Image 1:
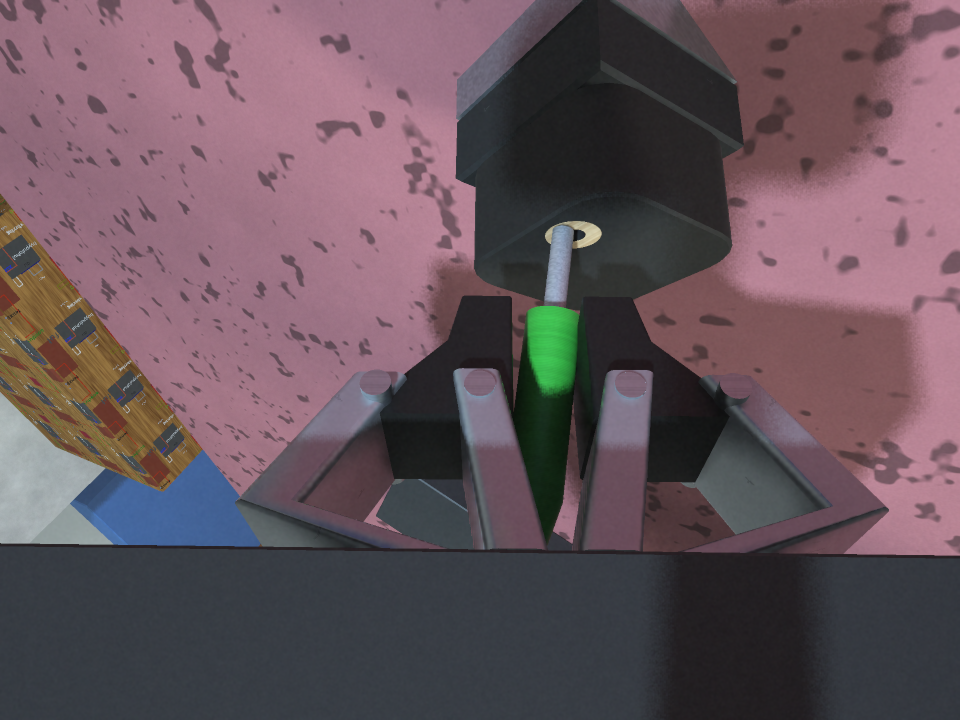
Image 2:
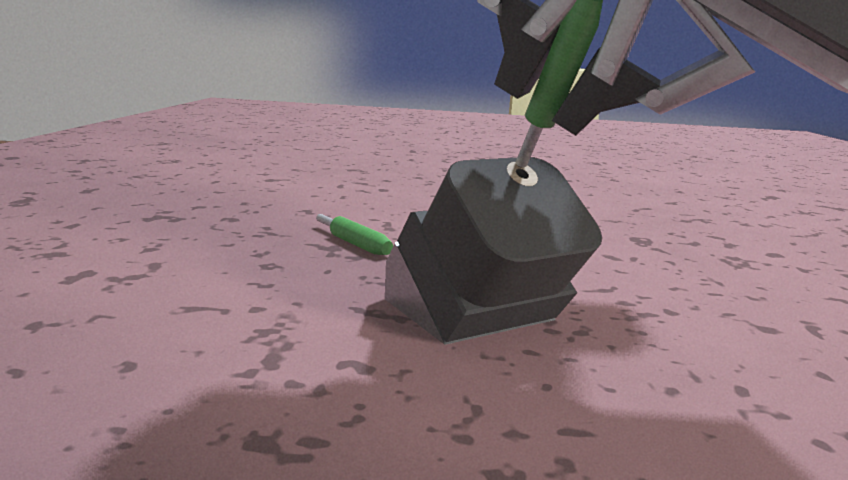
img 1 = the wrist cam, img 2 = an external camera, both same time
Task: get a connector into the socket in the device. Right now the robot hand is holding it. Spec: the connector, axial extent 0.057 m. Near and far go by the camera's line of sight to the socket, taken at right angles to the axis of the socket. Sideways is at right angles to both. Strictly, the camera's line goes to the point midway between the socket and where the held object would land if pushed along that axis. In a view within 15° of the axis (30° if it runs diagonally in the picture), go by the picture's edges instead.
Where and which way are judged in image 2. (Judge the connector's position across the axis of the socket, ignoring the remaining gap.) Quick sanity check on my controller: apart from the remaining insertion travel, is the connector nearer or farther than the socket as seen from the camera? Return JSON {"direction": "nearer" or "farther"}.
{"direction": "farther"}

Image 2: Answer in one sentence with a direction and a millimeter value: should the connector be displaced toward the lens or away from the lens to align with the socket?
It should be displaced 3.3 mm toward the lens.

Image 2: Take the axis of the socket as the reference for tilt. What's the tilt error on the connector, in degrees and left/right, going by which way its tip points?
7° right

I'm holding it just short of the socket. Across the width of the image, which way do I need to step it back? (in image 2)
To the right.

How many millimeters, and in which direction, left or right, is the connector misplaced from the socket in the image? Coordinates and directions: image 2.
2.0 mm, left
